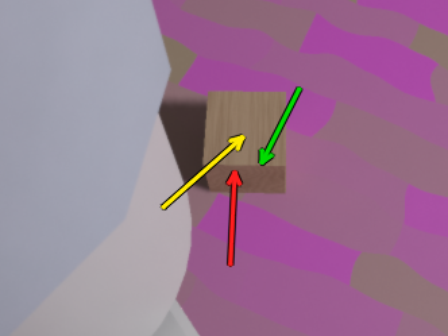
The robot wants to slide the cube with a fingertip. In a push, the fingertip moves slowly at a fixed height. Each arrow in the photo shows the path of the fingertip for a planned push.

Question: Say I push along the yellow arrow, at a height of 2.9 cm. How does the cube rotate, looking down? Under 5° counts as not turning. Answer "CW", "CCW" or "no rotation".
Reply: no rotation
